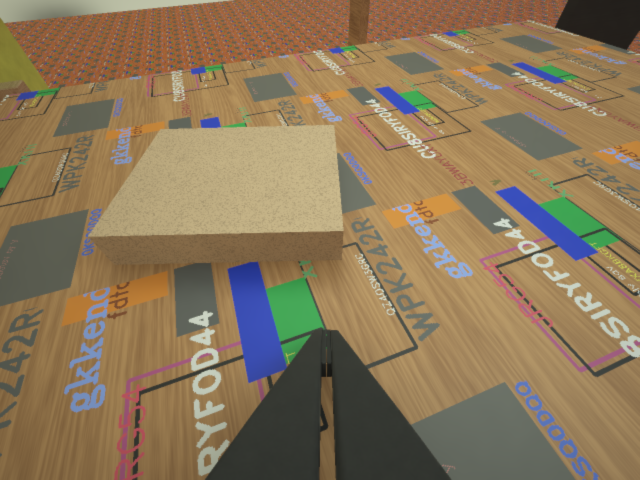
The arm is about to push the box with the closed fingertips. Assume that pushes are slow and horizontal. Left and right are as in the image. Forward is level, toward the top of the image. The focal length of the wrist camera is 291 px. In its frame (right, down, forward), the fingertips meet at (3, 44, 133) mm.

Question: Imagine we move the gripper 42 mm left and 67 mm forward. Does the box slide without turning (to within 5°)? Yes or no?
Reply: Yes

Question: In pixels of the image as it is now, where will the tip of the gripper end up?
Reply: (256, 228)

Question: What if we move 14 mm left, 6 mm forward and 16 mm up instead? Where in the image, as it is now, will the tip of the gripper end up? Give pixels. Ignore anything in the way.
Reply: (292, 305)

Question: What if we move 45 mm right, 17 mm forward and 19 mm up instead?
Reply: (426, 279)
